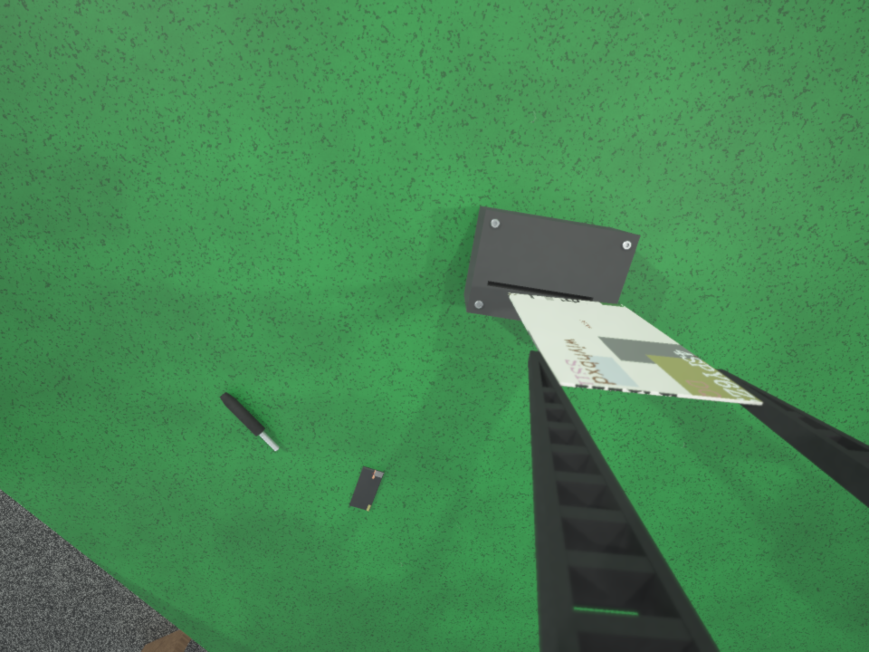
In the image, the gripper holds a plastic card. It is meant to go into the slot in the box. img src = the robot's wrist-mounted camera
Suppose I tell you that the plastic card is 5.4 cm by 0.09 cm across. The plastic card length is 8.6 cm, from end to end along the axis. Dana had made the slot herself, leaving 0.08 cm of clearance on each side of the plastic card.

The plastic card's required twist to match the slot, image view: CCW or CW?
CW
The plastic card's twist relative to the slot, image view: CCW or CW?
CCW
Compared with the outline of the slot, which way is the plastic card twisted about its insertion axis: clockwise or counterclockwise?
It's twisted counterclockwise.
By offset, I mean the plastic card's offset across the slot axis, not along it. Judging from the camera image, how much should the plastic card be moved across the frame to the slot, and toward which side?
7.1 mm toward the left
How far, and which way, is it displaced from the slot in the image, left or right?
7.1 mm right
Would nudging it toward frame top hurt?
Yes
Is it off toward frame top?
Yes
